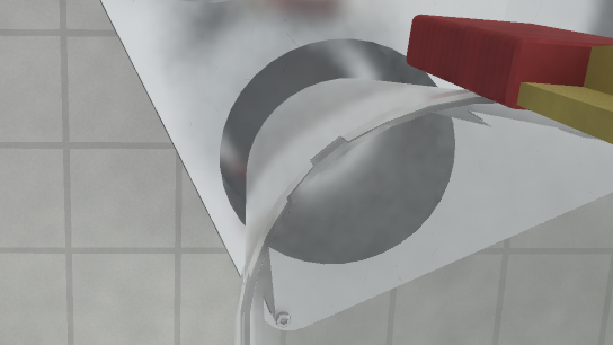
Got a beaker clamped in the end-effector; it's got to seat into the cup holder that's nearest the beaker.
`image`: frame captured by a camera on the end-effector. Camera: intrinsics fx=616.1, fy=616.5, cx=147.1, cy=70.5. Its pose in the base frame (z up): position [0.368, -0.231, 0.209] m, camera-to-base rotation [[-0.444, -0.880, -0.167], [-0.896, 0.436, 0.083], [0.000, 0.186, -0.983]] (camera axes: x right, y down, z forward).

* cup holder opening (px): x=337, y=155
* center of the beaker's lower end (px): x=344, y=174
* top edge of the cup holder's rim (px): x=344, y=38
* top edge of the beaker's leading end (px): x=350, y=78
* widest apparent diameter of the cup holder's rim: 238 px
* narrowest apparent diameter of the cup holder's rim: 220 px
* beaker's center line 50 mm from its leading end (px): x=430, y=271
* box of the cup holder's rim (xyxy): [219, 39, 455, 263]
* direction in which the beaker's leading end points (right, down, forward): [0.00, -0.19, 0.98]
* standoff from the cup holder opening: 3 mm
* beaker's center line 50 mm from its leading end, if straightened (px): x=430, y=271
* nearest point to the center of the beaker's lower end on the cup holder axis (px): x=340, y=158
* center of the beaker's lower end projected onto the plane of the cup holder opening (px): x=341, y=170

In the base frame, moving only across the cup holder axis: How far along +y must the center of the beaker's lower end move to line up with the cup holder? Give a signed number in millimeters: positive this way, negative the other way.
-1

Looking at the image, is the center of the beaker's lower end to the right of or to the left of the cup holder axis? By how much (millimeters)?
right, 1 mm

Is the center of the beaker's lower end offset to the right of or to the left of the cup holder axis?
right

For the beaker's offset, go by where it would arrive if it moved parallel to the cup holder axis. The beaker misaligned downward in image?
Yes

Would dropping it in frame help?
No

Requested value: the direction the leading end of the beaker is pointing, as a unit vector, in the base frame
[0.00, 0.00, -1.00]

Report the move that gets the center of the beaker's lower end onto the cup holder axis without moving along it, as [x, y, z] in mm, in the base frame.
[4.4, -0.7, 0.0]

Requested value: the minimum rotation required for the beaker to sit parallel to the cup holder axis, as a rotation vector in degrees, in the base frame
[0, 0, 0]
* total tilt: 0.1 deg
